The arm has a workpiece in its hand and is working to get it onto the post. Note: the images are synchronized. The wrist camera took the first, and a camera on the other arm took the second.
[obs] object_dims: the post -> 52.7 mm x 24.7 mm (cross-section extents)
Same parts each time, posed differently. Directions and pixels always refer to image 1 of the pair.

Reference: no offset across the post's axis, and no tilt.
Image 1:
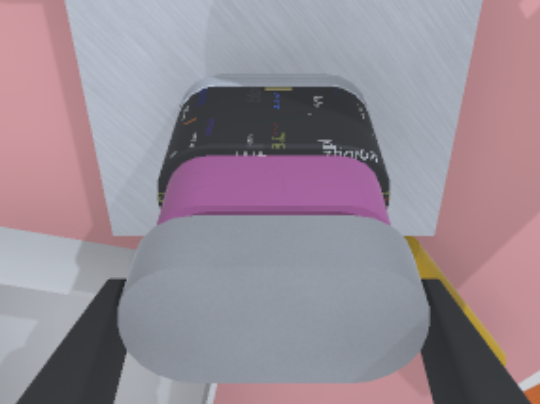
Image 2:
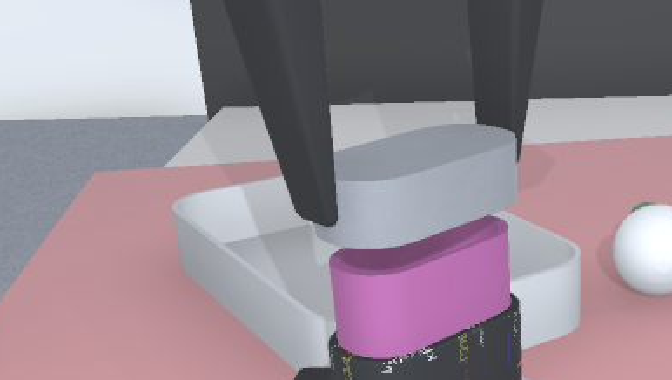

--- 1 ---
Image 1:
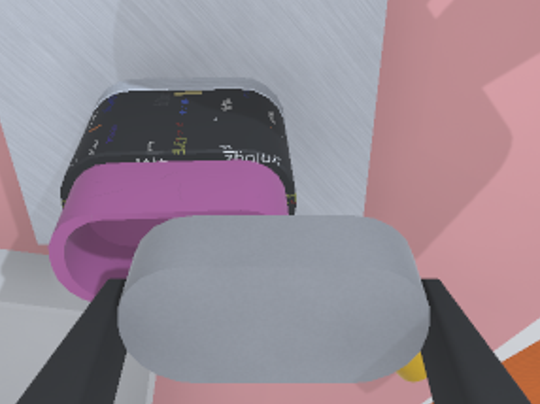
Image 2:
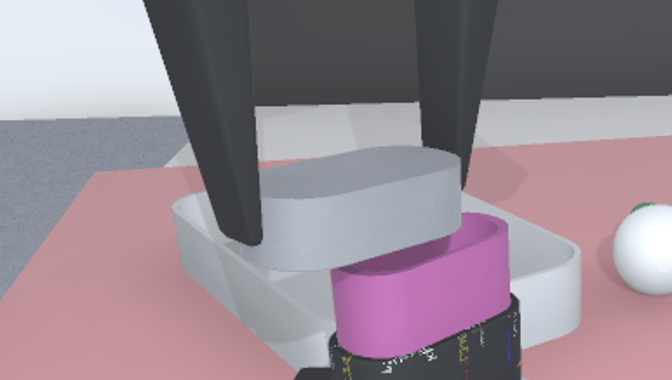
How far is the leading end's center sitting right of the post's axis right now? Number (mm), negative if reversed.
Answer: 21.4
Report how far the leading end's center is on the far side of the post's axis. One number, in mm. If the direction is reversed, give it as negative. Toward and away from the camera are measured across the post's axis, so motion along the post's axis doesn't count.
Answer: -2.4
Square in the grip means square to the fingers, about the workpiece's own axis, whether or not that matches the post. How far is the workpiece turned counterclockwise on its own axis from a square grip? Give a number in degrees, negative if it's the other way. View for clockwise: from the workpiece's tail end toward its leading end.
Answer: 0
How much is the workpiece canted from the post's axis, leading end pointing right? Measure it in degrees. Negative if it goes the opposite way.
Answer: 3
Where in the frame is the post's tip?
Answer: (173, 260)
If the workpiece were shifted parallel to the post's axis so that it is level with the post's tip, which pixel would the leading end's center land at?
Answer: (271, 253)

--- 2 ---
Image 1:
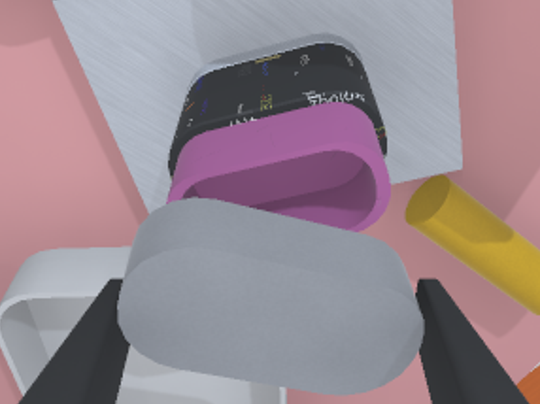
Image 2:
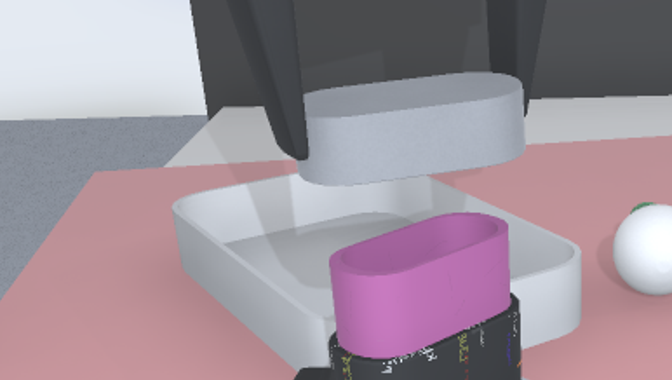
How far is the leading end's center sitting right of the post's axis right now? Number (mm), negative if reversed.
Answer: -1.2
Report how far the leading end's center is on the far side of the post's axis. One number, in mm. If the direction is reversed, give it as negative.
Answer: 4.2
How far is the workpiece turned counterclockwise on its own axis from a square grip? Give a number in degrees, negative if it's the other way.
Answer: -17
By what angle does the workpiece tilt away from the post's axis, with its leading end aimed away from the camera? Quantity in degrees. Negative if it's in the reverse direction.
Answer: 0
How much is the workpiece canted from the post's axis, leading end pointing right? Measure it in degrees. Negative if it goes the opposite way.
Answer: -2
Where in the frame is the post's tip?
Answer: (276, 205)
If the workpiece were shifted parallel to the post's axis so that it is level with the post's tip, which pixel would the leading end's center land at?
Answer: (271, 220)

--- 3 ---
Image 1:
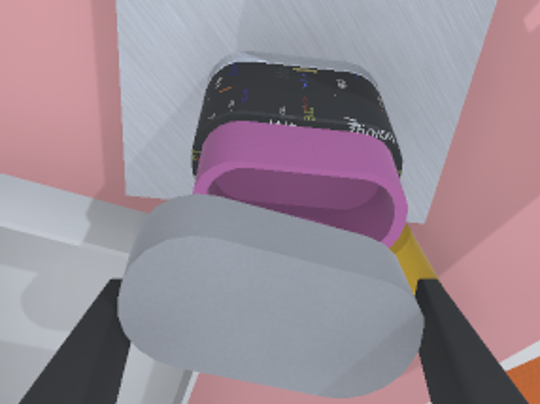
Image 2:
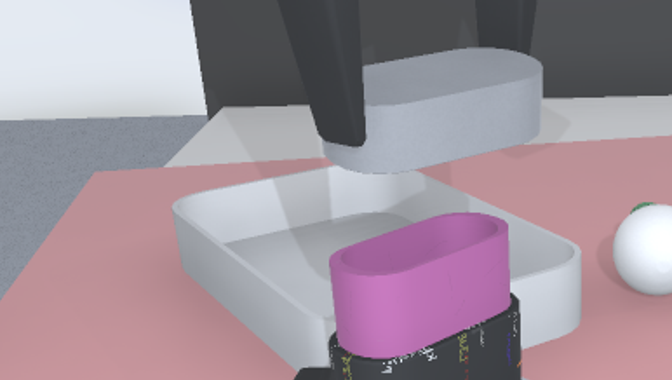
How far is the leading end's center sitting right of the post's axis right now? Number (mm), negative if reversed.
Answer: -7.0
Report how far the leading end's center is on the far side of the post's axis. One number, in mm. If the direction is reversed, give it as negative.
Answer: -0.7
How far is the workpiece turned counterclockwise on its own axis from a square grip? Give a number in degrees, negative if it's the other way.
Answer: -18
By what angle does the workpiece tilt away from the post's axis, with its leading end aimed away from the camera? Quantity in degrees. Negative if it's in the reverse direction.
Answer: 5
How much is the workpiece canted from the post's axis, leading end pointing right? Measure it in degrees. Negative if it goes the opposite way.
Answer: -4
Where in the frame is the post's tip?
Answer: (299, 212)
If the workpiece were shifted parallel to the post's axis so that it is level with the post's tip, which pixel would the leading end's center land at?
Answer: (271, 211)

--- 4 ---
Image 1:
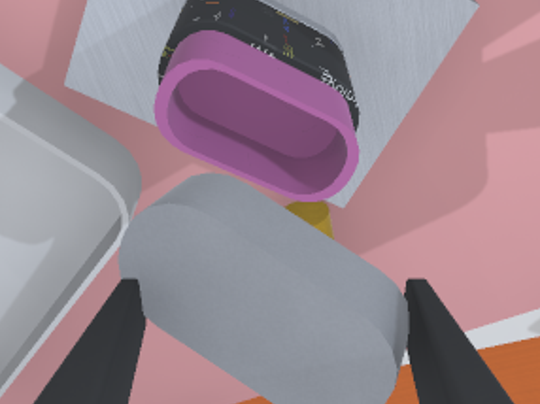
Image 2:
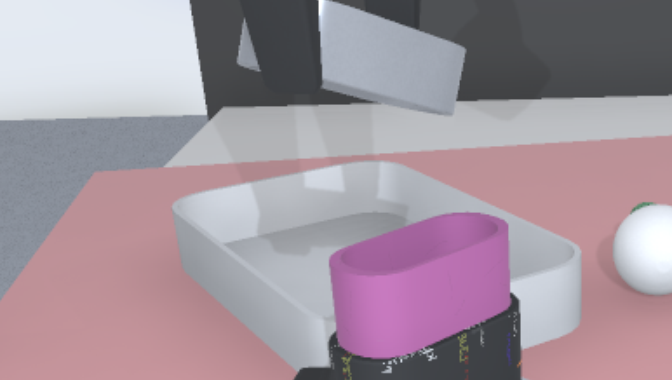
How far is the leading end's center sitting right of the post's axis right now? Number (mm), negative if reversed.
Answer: 5.2
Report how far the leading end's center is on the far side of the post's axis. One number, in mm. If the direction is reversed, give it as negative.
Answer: 13.6
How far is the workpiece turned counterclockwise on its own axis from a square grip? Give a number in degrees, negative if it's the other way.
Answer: -27
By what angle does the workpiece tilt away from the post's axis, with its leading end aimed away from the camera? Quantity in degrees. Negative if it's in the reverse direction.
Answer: 8
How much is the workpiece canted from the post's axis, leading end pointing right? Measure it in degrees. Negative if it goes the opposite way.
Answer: 20
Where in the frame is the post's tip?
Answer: (259, 136)
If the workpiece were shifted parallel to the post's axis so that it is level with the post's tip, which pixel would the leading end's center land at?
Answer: (279, 184)

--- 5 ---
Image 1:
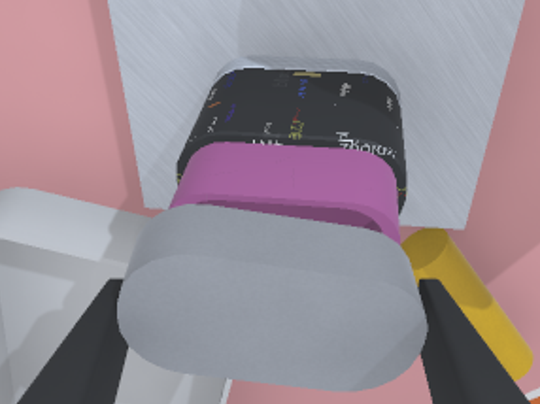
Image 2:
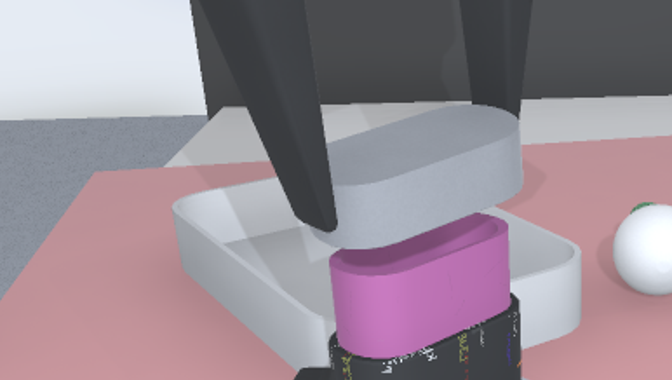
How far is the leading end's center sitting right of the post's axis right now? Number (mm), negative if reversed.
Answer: 0.0
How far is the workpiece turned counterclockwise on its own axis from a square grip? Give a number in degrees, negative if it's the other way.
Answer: -10
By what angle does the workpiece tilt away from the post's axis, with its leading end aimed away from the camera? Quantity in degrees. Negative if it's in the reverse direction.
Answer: 4
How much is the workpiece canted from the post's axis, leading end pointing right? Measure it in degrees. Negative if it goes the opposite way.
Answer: -6
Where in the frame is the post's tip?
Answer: (279, 244)
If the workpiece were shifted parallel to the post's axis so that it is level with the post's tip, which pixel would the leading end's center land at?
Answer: (279, 244)
